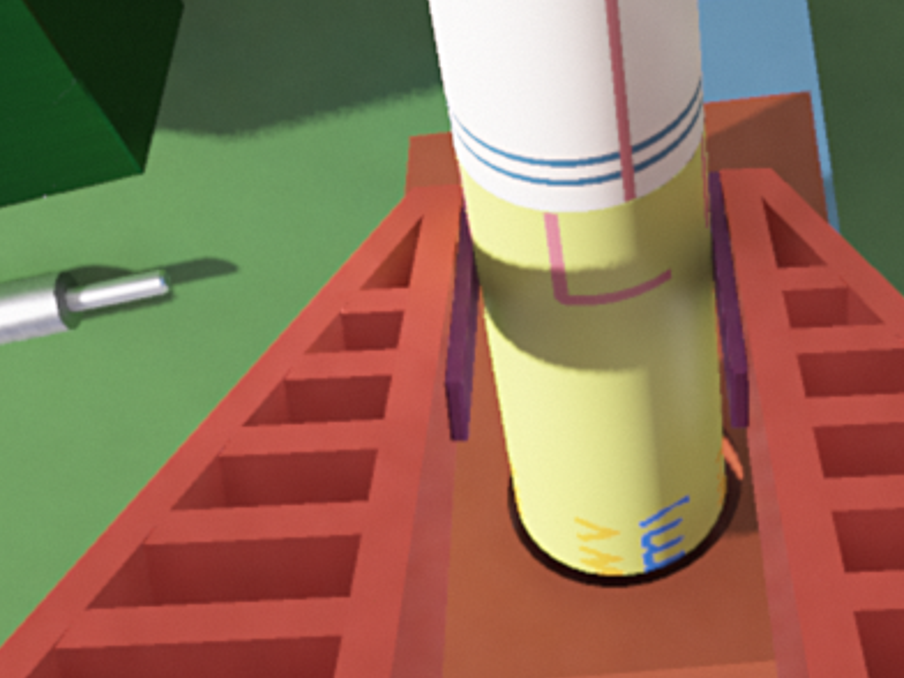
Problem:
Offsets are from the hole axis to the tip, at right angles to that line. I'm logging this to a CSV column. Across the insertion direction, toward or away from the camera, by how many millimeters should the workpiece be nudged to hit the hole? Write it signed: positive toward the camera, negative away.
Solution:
-2
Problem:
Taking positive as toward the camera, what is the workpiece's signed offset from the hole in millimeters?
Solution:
+2 mm
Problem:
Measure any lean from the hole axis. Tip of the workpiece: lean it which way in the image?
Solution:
Right
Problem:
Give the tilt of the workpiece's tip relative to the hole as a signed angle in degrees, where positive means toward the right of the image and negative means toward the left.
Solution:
-4°
